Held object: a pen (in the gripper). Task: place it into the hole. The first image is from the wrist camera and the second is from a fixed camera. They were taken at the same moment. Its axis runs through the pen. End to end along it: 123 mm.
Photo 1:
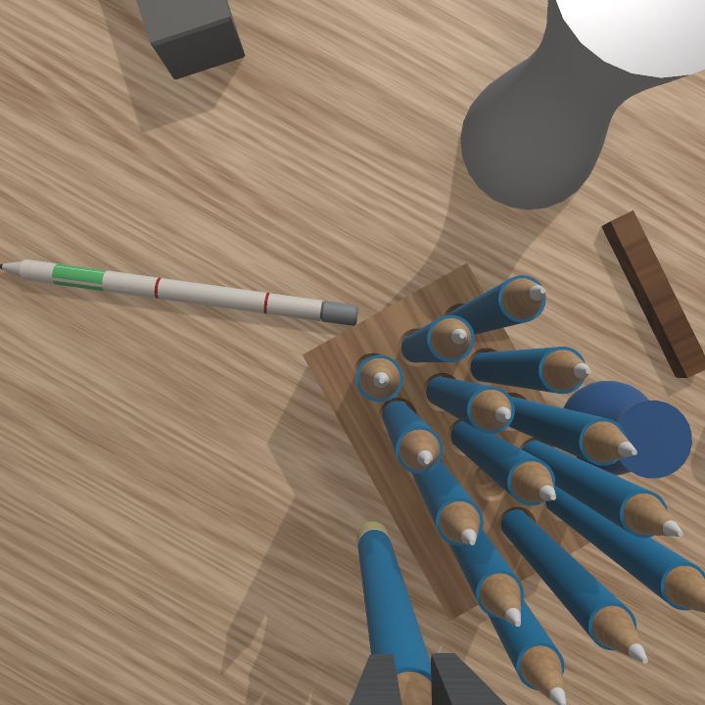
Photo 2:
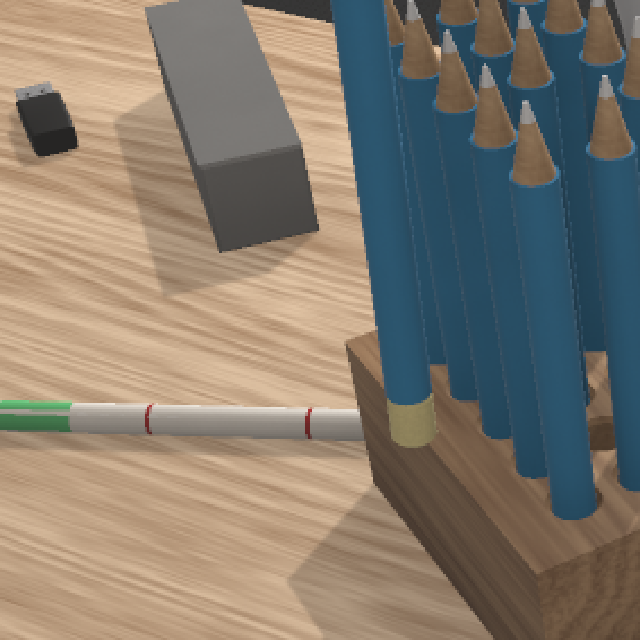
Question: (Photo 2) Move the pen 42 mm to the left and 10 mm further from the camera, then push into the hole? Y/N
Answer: No. That move goes the wrong way. Swing the pen's back end 2.3° to the left, pivoting on its leading end. Shift the pen 42 mm to the right and 10 mm further from the camera. Then push it straight in.
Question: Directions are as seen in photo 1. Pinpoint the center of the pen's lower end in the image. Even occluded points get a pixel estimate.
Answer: (372, 536)
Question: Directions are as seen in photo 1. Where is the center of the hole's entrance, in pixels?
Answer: (492, 481)
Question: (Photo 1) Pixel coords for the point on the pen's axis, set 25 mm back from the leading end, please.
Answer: (377, 557)
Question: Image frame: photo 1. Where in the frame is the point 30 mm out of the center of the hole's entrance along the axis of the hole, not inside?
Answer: (512, 499)
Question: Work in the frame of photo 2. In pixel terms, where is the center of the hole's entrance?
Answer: (603, 433)
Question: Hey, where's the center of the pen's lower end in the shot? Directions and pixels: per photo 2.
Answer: (414, 436)
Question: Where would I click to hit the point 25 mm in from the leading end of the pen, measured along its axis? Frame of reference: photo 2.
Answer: (402, 343)
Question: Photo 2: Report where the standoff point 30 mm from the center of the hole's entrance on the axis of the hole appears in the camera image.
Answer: (592, 328)
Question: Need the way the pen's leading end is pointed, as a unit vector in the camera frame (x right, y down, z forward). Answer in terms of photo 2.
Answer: [-0.01, 0.78, 0.63]
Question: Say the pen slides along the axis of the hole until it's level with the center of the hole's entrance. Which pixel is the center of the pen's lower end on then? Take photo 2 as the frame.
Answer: (423, 485)
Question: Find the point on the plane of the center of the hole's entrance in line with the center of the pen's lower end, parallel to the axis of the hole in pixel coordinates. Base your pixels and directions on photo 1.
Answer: (371, 525)
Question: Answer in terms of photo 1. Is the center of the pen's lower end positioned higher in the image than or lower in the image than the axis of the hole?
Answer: Lower
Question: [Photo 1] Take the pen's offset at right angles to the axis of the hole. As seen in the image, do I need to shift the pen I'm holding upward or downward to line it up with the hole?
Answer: upward
